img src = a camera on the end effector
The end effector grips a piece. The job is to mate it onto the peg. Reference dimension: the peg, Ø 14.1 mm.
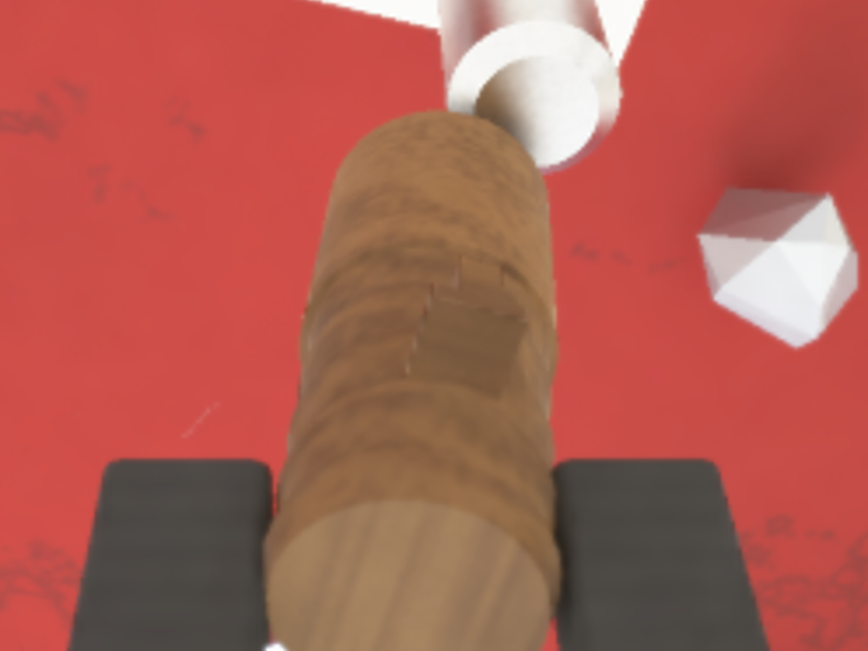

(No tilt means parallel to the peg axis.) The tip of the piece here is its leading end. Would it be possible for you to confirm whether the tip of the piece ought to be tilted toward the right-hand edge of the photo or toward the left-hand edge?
It ought to be tilted toward the left-hand edge.

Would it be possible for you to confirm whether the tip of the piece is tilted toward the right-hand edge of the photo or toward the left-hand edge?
It is tilted toward the right-hand edge.

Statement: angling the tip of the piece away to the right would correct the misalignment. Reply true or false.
false

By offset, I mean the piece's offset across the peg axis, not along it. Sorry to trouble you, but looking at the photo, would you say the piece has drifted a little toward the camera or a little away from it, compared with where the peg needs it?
away

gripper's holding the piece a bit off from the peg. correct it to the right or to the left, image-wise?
to the right

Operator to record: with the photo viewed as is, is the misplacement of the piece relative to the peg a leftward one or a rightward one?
Leftward

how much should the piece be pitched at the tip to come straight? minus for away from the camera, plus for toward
+6°
